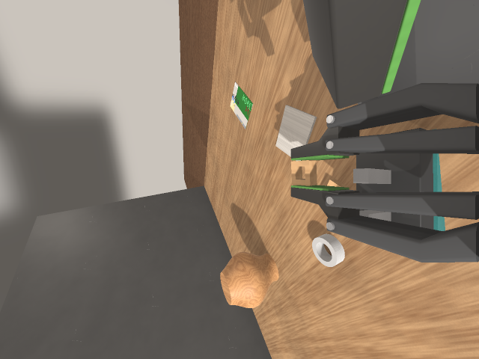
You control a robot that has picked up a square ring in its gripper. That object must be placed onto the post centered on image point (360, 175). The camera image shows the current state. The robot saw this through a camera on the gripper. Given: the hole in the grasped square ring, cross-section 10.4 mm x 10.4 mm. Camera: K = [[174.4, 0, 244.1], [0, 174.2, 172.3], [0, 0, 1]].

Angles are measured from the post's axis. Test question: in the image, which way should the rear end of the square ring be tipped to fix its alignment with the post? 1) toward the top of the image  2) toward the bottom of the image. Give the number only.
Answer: 1
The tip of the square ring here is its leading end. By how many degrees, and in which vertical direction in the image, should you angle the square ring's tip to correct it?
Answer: 6° down
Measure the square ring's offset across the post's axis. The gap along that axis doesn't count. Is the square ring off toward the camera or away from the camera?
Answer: away from the camera
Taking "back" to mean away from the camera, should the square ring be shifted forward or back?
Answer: forward
